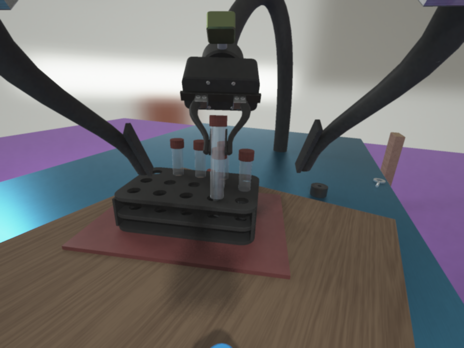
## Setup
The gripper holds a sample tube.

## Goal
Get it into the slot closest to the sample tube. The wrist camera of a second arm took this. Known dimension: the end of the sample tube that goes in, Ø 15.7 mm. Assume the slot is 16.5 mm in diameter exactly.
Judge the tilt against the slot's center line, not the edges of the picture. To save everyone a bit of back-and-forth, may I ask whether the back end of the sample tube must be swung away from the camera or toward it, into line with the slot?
Toward
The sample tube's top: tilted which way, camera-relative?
Away from the camera.
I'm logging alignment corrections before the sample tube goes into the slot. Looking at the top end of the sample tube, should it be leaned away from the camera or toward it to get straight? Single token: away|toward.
toward
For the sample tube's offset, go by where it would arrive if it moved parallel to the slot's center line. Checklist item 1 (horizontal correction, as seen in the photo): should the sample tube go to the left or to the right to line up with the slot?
Left
